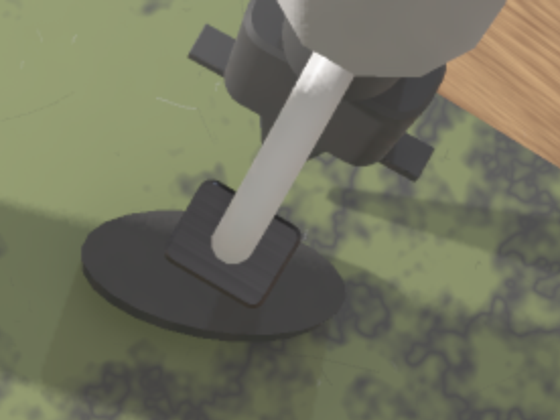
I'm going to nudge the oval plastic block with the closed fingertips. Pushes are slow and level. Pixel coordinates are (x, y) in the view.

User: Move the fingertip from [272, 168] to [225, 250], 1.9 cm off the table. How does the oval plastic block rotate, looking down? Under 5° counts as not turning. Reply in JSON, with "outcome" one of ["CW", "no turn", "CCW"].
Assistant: {"outcome": "no turn"}
